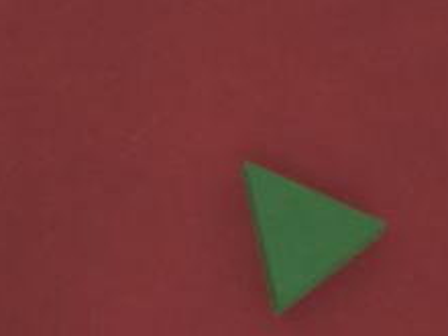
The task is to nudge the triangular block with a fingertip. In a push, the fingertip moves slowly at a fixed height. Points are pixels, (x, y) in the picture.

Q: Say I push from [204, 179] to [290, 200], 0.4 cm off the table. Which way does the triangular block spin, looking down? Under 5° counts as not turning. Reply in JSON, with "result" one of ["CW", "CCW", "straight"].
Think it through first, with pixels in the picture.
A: In the picture, it goes mostly right.
The center of mass is at [300, 232].
The push's line passes above the center of mass.
Pushing right, above the center of mass, turns it clockwise.
Answer: {"result": "CW"}
